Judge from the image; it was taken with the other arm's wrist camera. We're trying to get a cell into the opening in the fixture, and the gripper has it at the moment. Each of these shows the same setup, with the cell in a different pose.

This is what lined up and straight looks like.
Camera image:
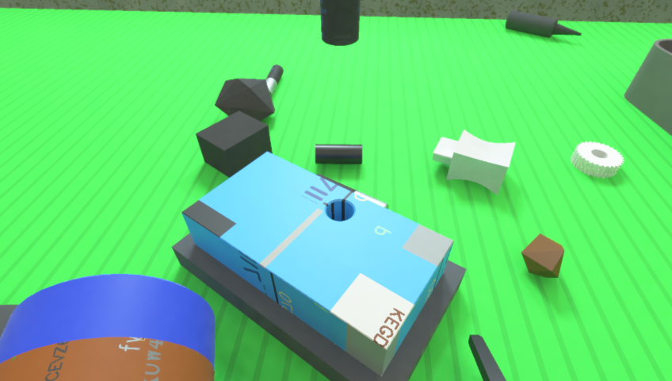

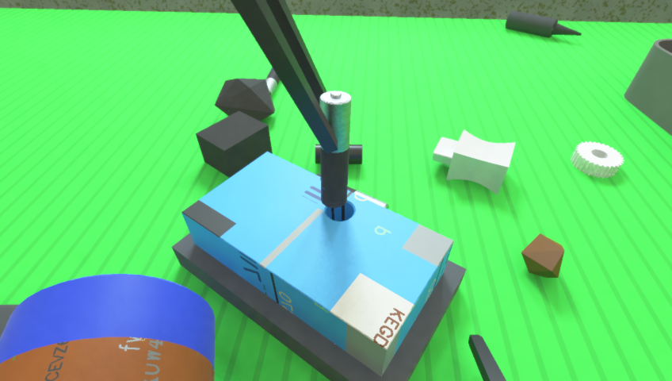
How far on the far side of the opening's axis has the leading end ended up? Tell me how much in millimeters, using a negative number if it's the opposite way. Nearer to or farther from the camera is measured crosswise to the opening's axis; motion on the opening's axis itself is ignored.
1.7
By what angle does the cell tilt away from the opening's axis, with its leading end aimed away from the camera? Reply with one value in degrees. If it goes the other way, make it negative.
-5
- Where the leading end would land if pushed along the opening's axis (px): x=334, y=206
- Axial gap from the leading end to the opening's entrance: 3.9 mm

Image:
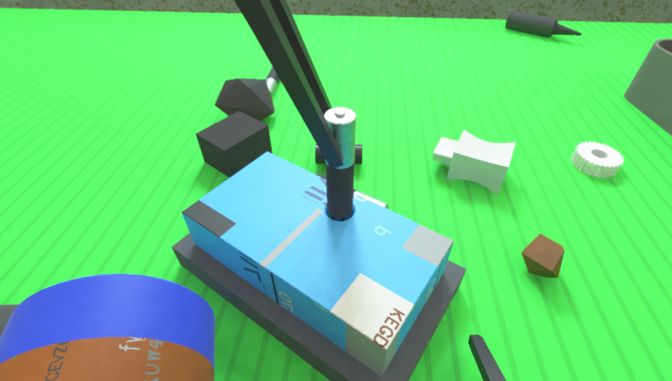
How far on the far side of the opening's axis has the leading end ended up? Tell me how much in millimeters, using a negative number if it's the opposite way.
0.0
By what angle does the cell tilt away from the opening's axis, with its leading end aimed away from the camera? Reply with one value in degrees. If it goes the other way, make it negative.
0
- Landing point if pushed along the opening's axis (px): x=339, y=209
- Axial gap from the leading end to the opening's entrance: 0.2 mm

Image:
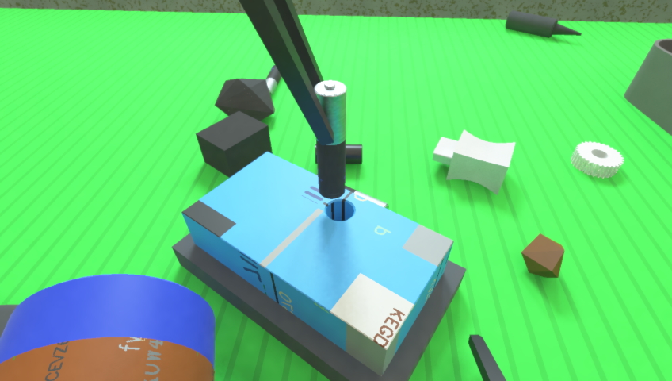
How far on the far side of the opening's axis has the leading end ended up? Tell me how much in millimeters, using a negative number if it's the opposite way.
2.3
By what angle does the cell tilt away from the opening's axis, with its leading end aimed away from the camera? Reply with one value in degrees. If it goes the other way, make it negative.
0
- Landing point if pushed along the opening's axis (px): x=332, y=205
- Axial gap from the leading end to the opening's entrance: 8.6 mm
